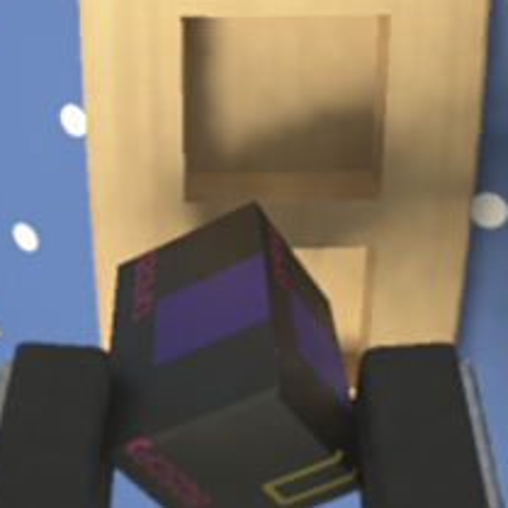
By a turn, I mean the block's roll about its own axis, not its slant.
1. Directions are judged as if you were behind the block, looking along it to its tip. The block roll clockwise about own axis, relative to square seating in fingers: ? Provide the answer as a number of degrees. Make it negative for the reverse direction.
-30.1
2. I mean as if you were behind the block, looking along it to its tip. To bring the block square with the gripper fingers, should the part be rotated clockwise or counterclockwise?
clockwise
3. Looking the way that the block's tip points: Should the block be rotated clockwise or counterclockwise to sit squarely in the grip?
clockwise
